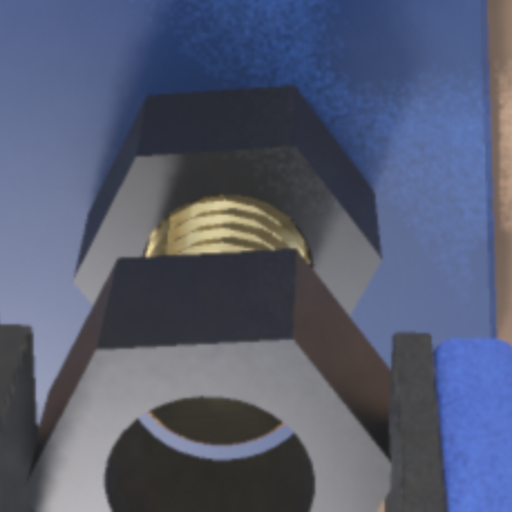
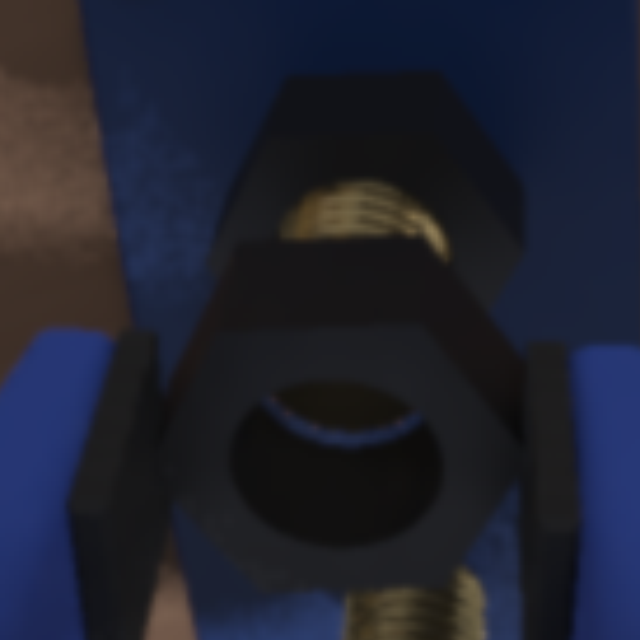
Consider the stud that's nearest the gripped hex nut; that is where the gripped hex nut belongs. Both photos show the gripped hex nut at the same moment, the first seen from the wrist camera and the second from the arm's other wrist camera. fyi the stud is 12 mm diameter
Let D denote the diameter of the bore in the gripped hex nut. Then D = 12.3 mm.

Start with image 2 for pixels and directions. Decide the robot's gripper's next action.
It's lined up and straight, so slide it straight on.
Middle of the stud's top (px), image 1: [221, 375]
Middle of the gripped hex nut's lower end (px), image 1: [221, 380]
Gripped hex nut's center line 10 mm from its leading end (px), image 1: [210, 482]
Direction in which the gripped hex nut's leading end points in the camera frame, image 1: [-0.01, -0.36, 0.93]
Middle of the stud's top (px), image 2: [346, 363]
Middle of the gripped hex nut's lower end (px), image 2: [346, 366]
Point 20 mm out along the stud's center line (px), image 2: [314, 574]
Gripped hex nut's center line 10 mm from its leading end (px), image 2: [336, 465]
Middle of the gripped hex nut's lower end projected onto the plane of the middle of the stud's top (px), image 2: [347, 362]
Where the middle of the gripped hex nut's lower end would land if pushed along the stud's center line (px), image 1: [221, 376]
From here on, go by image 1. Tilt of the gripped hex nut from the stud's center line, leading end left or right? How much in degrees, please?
2° right
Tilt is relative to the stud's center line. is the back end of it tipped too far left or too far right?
left
